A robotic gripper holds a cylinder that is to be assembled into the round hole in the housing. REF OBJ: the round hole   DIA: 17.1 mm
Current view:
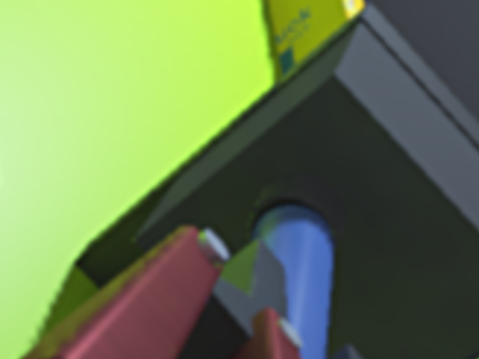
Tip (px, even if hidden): x=293, y=238
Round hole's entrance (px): x=290, y=237
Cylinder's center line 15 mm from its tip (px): x=287, y=274
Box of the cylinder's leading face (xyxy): [263, 210, 323, 265]
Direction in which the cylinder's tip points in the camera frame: [0.09, -0.39, 0.92]
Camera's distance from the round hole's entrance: 20.4 cm
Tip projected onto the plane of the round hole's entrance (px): x=296, y=230
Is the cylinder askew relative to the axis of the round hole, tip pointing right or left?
Left
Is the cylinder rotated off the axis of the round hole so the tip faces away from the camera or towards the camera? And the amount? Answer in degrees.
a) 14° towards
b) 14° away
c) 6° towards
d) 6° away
d
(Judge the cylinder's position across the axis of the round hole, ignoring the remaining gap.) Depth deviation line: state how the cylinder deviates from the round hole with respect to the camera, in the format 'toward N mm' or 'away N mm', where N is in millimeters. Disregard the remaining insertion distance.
toward 2 mm
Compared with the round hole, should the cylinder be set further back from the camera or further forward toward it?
Further back
